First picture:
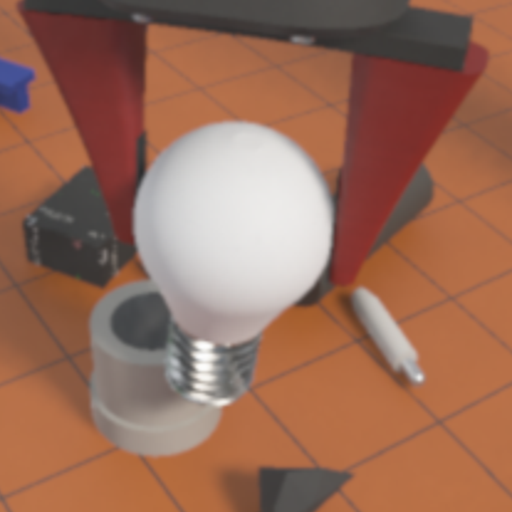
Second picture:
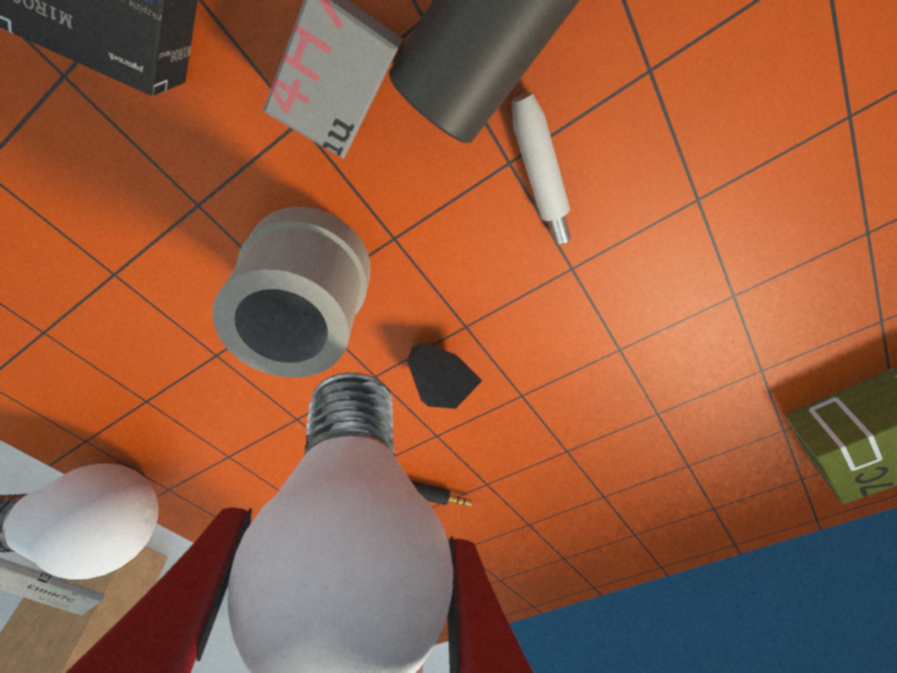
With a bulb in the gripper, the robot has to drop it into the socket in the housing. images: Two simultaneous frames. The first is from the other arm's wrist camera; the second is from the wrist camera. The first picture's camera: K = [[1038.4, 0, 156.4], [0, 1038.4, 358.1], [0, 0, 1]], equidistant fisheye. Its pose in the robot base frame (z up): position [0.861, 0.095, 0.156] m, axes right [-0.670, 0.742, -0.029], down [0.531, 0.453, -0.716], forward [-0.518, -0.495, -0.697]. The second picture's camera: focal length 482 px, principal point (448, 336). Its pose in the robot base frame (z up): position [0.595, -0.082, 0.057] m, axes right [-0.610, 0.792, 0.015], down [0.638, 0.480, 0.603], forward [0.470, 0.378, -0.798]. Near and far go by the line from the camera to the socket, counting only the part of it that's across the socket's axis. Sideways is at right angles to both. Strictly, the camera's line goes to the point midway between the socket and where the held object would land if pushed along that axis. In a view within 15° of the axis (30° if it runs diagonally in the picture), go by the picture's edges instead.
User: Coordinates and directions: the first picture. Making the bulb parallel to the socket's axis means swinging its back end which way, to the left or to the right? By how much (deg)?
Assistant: left, 6°

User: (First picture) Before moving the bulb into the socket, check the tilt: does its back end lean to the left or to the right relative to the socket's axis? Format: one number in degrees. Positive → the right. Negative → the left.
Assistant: 6

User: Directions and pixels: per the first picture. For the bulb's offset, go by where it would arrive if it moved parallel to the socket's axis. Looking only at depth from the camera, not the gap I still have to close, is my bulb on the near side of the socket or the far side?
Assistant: It's on the near side.

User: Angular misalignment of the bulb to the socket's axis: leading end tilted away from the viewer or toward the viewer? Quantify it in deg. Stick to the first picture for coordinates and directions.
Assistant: away, 3°

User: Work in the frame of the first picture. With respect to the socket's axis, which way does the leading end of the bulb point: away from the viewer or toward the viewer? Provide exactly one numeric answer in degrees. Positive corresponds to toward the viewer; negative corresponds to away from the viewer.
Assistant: -3
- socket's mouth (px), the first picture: (153, 320)
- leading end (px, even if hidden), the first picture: (208, 374)
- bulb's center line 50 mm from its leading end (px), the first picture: (231, 241)
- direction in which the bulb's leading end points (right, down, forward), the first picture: [-0.08, 0.68, 0.73]
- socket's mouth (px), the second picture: (281, 328)
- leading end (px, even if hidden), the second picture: (351, 399)
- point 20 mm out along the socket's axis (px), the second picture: (261, 373)
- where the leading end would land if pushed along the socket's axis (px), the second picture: (353, 391)
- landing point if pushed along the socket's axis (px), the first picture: (207, 382)
